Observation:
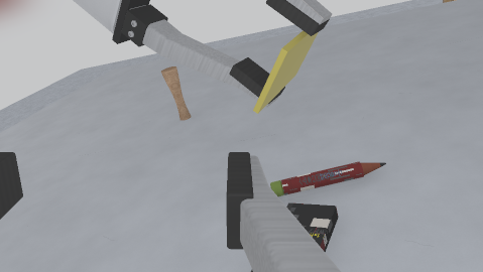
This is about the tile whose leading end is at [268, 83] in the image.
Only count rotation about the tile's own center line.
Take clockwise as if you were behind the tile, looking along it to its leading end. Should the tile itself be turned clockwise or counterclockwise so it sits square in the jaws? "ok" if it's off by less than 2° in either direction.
Counterclockwise

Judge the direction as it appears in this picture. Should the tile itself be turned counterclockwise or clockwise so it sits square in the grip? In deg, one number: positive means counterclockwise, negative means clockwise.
-4

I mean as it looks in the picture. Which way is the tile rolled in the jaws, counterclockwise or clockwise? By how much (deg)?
Counterclockwise, 4°

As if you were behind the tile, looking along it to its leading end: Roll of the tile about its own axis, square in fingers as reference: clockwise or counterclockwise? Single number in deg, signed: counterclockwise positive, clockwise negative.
-4
